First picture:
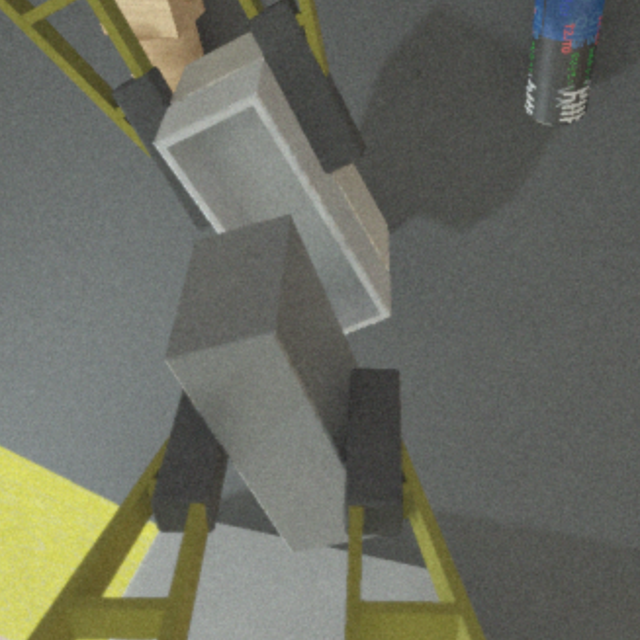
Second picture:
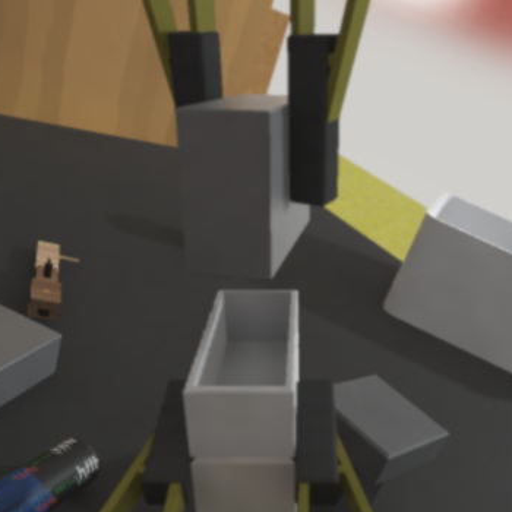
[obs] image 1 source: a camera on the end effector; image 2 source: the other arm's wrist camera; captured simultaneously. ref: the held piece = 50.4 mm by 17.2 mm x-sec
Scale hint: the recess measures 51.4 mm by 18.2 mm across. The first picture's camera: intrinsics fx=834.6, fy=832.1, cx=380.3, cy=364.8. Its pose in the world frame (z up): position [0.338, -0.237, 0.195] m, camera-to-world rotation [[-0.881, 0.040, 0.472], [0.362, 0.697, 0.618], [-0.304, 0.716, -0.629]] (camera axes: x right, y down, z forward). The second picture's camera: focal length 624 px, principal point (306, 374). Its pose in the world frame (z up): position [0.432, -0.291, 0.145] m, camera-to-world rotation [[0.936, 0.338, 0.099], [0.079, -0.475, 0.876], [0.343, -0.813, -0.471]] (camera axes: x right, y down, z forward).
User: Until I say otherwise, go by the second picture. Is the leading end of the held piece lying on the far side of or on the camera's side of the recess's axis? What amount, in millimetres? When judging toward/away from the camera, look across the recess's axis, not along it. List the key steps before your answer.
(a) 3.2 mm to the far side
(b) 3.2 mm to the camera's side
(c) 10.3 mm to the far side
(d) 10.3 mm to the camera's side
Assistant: The second picture: leading end at (256, 245), recess at (249, 331)
The first picture: leading end at (296, 333), recess at (282, 237)
Let g be the gap along the axis, d the offset away from the second picture's camera, and s the offset to the right in the second picture
s ≈ 2.5 mm
In the second picture it looks 20.1 mm out along the axis: 0.91 g + 0.41 d = 20.1
In the first picture it looks 5.0 mm across the axis (right is positive): 0.67 d - 0.75 s = 5.0
Solving: g = 17.5 mm, d = 10.3 mm
=> c

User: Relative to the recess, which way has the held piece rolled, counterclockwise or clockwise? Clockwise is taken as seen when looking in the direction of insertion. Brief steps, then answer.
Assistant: Across its leading end, its midline runs from (221, 242) to (293, 247)
Matched to the recess, that would run from (219, 244) to (293, 245)
So it's rolled about 9° clockwise
=> Clockwise

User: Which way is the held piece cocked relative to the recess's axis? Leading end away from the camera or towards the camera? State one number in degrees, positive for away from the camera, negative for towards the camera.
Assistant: -1

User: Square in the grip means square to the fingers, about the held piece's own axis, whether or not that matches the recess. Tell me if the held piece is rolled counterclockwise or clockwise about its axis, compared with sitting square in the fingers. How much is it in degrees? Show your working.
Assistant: Across its leading end, its midline runs from (221, 242) to (293, 247)
Square in the fingers, that would run from (225, 240) to (289, 250)
So it's rolled about 18° counterclockwise
=> Counterclockwise, 18°
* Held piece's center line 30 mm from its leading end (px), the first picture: (285, 454)
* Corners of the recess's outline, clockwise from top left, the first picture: (166, 148), (252, 105), (381, 314), (305, 344)
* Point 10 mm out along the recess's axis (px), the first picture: (278, 266)
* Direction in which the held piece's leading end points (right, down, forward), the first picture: [-0.01, -0.68, 0.73]
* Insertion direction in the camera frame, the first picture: [-0.02, -0.66, 0.75]
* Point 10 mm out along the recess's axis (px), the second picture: (247, 291)
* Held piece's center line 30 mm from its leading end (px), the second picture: (254, 105)
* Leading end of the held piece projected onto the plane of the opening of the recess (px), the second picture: (259, 314)
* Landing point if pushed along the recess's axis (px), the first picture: (301, 279)

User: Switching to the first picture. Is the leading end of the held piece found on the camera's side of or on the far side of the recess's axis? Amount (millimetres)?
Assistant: Far side, 9.4 mm

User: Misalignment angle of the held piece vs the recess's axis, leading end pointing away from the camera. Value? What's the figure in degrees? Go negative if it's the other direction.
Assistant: -2

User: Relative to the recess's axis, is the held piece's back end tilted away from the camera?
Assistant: Yes
